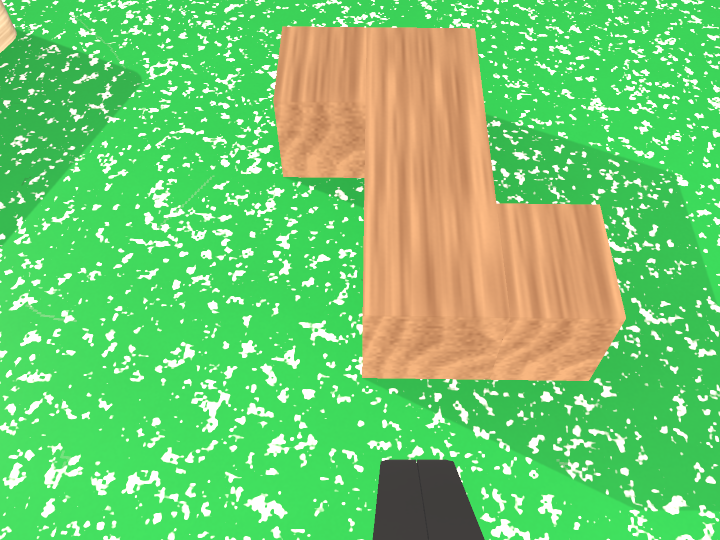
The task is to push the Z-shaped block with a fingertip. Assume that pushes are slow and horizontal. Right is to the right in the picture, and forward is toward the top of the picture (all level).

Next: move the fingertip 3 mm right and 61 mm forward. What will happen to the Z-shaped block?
It slides along with almost no turn.

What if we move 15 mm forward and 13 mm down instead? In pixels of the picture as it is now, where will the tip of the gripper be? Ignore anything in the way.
[407, 418]
